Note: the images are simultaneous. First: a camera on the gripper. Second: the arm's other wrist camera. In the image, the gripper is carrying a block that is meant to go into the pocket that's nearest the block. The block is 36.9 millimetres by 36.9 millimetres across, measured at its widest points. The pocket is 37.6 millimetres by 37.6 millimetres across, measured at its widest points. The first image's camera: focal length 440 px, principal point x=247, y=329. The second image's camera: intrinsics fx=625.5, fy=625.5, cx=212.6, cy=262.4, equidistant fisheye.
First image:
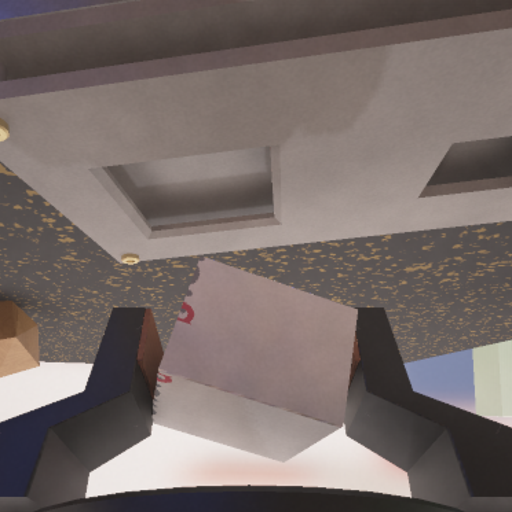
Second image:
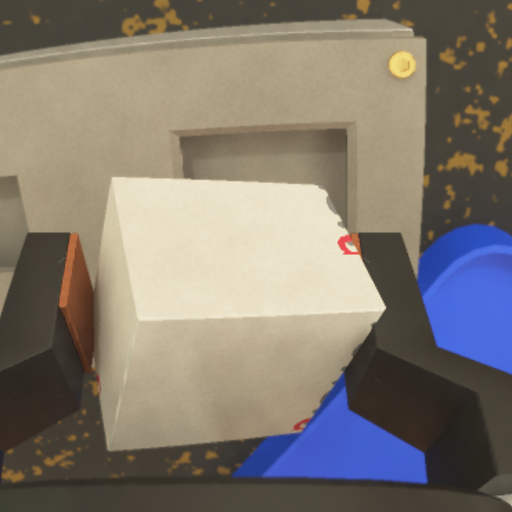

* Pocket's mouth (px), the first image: x=201, y=201
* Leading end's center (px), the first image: x=259, y=321
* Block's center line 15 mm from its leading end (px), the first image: x=246, y=372
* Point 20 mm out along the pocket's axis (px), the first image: x=206, y=274
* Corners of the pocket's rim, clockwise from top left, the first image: x=100, y=172, x=270, y=151, x=275, y=222, x=151, y=236
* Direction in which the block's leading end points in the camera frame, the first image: [0.23, -0.84, 0.50]
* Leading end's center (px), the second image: x=198, y=257
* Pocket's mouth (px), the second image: x=267, y=212
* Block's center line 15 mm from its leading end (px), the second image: x=217, y=322
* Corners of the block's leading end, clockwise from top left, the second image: x=111, y=175, x=322, y=184, x=262, y=317, x=89, y=322
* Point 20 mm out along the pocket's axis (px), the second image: x=266, y=250
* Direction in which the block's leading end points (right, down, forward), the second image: [-0.23, -0.73, 0.65]
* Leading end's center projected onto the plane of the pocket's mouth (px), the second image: x=212, y=193
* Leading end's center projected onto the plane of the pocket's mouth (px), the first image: x=249, y=204
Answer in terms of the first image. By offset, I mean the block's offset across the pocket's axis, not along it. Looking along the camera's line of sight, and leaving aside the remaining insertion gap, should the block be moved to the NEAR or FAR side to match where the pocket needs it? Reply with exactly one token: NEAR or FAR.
NEAR
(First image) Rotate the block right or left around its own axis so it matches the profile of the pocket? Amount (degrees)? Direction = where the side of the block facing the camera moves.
17 deg left
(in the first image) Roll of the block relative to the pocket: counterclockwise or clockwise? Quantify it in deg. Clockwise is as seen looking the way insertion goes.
17 deg clockwise
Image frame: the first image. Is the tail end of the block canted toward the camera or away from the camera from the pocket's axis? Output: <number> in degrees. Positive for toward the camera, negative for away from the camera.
21
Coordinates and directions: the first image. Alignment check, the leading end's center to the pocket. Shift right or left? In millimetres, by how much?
12.6 mm left
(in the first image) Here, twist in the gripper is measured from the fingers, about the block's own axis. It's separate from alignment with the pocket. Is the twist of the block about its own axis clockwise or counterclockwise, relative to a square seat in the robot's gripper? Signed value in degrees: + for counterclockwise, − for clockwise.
-14
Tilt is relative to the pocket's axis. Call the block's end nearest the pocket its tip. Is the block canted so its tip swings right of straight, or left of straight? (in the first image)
Right
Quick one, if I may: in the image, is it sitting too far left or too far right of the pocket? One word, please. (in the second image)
left
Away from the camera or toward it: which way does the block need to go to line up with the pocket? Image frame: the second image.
away
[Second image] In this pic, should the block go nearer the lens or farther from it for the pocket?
Farther
